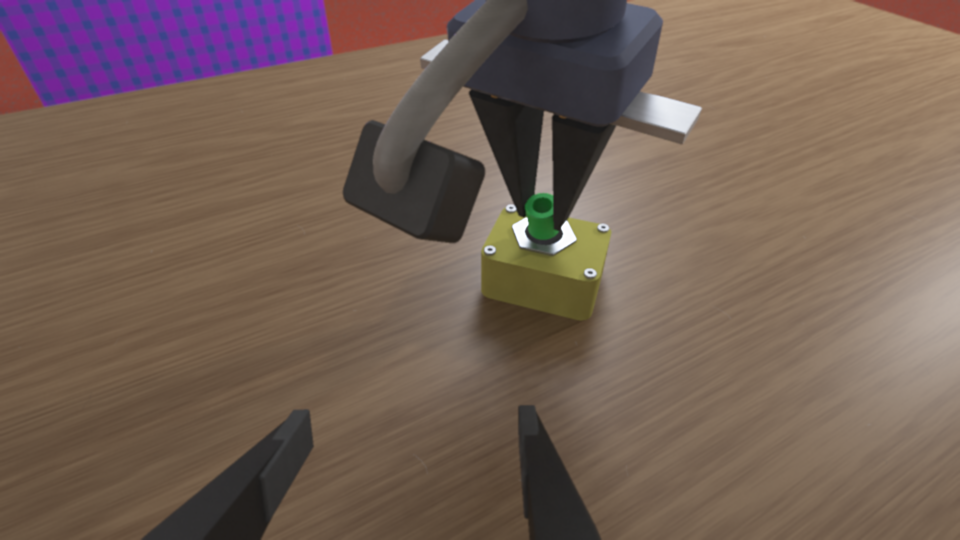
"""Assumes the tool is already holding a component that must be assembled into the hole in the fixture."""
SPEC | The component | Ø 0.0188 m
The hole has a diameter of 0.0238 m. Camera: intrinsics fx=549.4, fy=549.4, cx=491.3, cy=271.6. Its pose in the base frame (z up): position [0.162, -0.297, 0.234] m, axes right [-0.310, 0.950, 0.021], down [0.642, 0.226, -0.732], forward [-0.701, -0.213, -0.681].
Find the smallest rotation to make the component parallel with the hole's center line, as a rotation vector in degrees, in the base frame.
[-3, -17, 0]
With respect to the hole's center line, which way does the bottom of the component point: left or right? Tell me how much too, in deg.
6 degrees right
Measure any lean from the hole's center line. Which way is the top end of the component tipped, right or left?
It's tipped left.
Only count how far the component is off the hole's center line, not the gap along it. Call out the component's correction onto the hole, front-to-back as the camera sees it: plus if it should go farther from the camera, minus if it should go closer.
+2.5 mm
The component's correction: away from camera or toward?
Away from the camera.
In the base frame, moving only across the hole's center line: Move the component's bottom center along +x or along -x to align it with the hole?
-x
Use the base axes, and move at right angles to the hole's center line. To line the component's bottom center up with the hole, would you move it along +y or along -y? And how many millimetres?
0.1 mm -y
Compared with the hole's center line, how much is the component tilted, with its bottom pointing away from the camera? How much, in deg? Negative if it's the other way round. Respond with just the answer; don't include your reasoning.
+16
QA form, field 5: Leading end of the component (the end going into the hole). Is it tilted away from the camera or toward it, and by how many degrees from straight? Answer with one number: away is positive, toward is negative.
16°
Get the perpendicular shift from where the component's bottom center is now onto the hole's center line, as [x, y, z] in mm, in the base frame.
[-2.6, -0.1, 0.0]
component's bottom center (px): [543, 226]
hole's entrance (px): [543, 232]
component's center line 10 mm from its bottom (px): [543, 216]
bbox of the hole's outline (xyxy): [524, 220, 563, 245]
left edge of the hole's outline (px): [524, 230]
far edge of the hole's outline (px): [545, 220]
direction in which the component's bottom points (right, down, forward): [0.13, 0.52, 0.84]
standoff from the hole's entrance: 6.4 mm
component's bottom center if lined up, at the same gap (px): [544, 223]
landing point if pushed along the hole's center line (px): [543, 235]
